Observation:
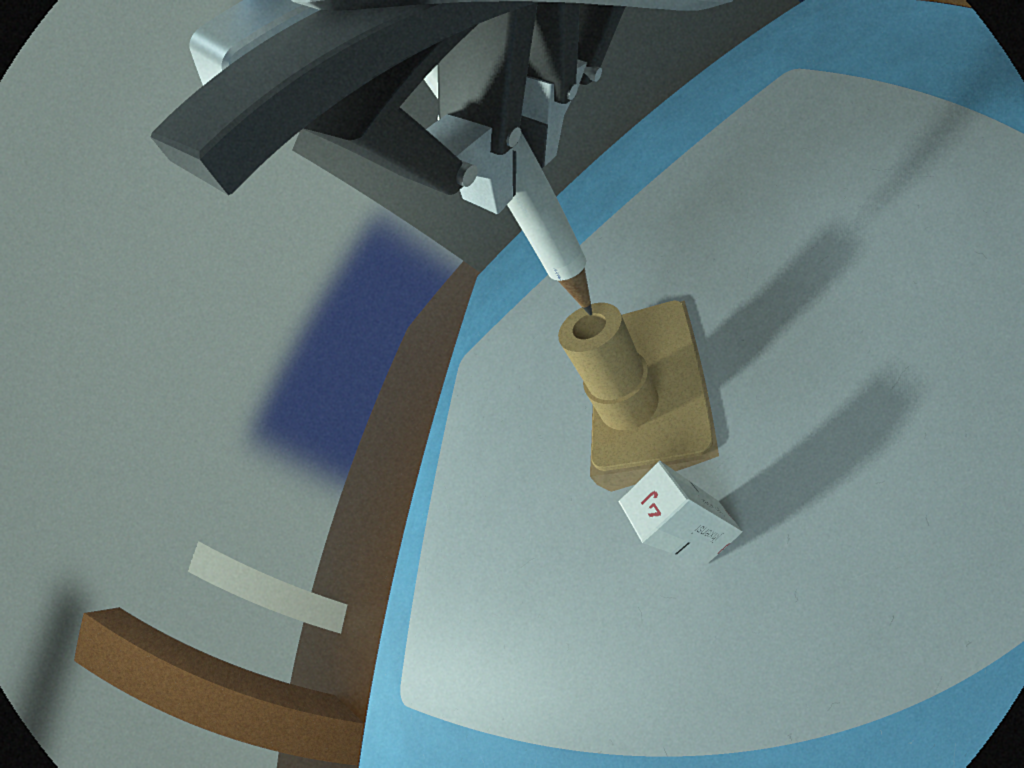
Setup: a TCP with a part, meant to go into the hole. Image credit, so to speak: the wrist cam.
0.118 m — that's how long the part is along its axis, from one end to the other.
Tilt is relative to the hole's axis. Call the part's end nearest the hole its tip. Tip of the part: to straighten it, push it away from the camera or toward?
Toward
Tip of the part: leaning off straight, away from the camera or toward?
Away
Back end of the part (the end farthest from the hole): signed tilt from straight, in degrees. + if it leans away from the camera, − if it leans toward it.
-6°
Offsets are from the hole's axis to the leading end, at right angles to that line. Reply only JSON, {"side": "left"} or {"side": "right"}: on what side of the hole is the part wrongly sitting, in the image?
{"side": "right"}
